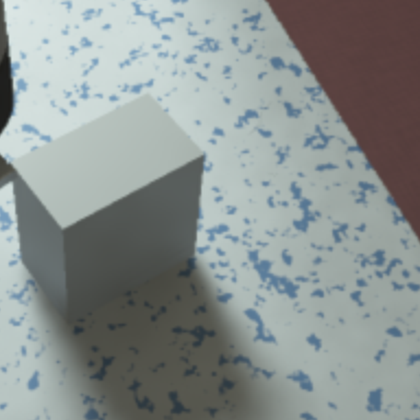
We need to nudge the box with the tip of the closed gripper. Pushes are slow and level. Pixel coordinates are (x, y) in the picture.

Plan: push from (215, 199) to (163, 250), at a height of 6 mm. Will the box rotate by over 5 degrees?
Yes
